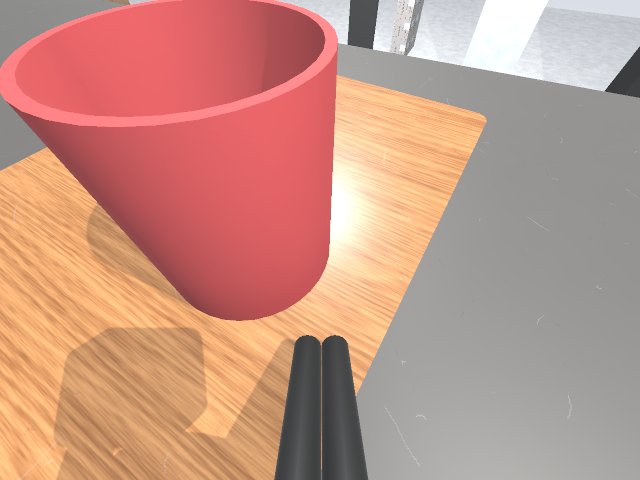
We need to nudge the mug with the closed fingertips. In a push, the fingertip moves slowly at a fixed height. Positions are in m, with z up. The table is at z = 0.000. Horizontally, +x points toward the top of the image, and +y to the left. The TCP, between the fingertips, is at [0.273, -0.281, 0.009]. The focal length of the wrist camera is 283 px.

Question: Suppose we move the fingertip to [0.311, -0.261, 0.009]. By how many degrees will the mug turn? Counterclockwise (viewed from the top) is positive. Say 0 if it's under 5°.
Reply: 0

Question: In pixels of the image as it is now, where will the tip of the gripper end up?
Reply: [277, 276]

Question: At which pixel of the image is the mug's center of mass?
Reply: [236, 181]

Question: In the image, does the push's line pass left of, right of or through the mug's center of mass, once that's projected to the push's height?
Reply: Through it

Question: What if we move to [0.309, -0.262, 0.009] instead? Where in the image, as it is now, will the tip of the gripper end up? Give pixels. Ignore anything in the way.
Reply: [279, 280]

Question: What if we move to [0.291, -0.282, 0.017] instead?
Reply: [322, 309]

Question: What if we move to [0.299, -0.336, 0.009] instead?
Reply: [439, 299]
